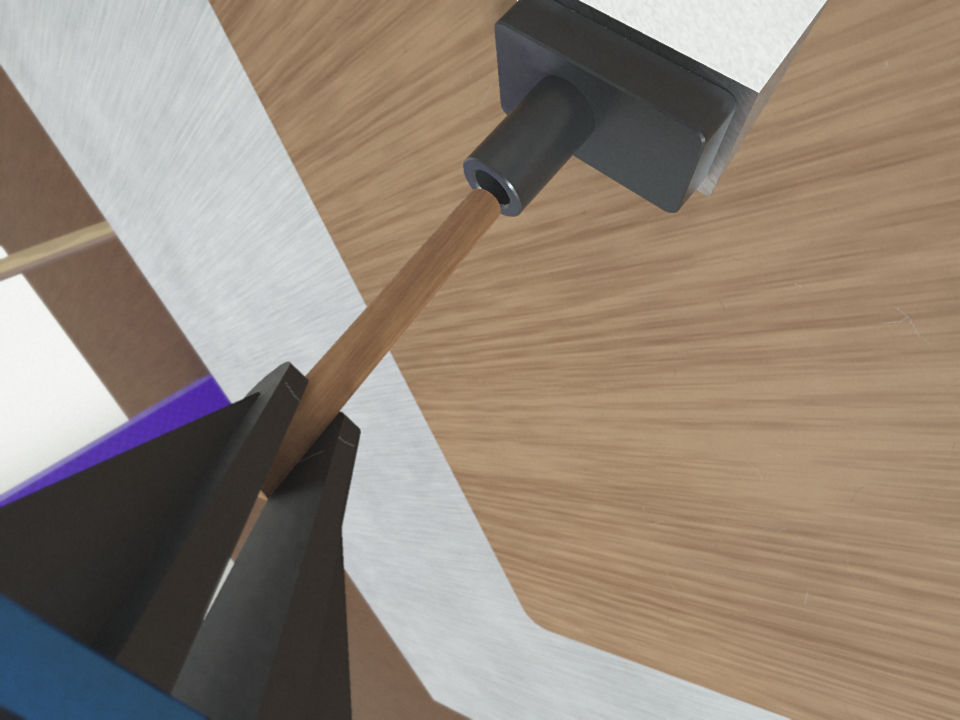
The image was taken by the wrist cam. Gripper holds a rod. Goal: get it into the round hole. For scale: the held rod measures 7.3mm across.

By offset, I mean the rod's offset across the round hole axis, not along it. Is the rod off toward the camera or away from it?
toward
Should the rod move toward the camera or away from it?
away
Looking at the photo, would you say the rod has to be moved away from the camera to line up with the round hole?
Yes
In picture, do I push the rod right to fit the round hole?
No
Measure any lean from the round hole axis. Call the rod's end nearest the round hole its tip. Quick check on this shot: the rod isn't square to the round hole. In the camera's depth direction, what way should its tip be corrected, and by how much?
Toward the camera, 20°
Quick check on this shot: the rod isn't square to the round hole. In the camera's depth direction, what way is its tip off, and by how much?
Away from the camera, 20°
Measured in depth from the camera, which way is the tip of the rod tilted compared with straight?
Away from the camera
